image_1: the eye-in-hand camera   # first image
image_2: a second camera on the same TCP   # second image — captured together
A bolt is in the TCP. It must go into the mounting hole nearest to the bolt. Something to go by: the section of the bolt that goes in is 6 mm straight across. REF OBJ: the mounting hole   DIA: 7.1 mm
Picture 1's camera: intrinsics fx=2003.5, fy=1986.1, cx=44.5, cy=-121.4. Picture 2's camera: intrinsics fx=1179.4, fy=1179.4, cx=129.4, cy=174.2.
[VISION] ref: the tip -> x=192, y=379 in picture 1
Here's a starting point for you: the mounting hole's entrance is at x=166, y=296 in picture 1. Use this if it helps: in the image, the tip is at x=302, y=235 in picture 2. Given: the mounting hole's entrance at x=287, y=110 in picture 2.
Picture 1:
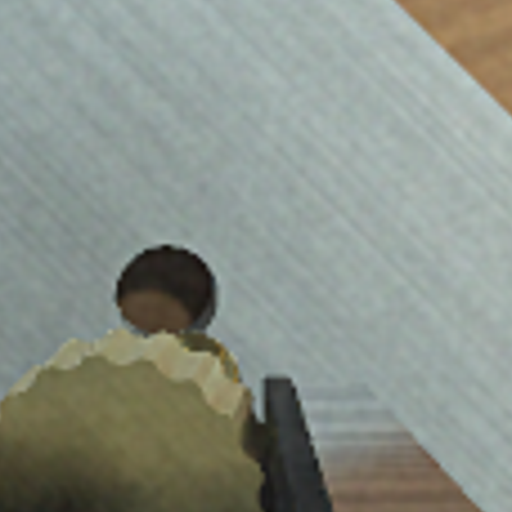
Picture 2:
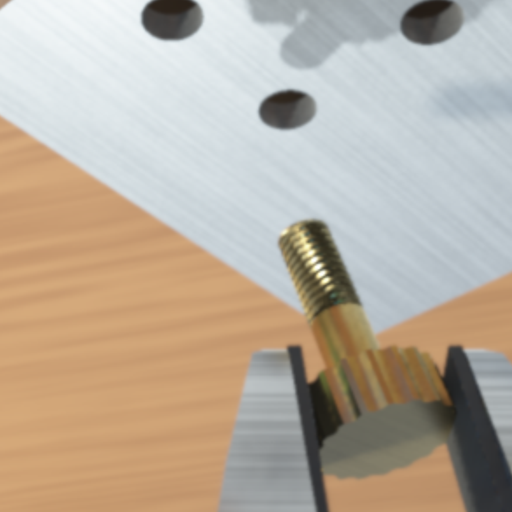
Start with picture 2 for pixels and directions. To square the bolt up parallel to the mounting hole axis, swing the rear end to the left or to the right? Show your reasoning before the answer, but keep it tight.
Tip at x=302, y=235
20 mm back along its center line: x=366, y=391
If it were straight, that would be at x=320, y=397
The difference has a component of 46.6 px to the right
At about 10.36 px/mm, that's 46.6 / 10.36 = 4.5 mm
Its rear end leans asin(4.5 / 20) = 13° that way, so its tip points to the left
Final answer: Left
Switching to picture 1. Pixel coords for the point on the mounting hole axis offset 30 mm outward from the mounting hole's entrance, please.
x=207, y=397
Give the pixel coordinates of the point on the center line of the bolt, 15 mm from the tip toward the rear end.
x=150, y=447
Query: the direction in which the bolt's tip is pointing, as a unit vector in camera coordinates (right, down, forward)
[0.21, 0.01, 0.98]
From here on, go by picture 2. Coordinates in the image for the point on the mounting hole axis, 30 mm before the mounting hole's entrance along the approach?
x=310, y=318
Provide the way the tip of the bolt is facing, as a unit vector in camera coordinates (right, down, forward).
[-0.22, -0.73, 0.65]
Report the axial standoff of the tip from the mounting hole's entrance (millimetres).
20.0
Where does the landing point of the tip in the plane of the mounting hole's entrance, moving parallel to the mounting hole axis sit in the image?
x=288, y=102
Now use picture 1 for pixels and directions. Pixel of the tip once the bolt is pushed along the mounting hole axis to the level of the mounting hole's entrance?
x=167, y=315
